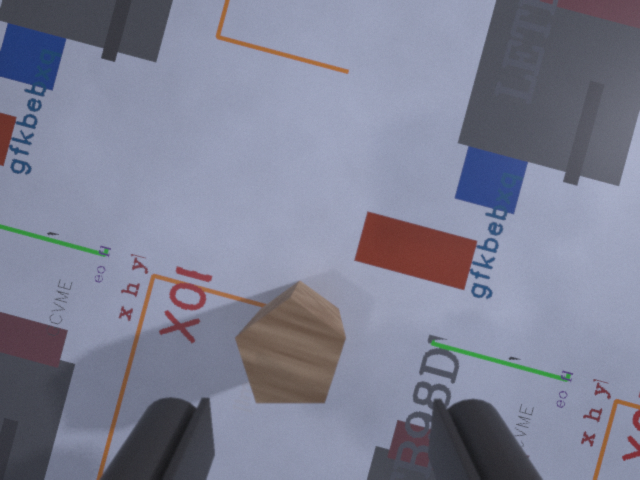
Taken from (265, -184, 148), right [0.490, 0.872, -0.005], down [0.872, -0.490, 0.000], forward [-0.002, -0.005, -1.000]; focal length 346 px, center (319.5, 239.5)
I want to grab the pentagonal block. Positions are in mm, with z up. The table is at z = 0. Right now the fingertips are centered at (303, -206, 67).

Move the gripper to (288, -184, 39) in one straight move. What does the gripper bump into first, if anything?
The pentagonal block
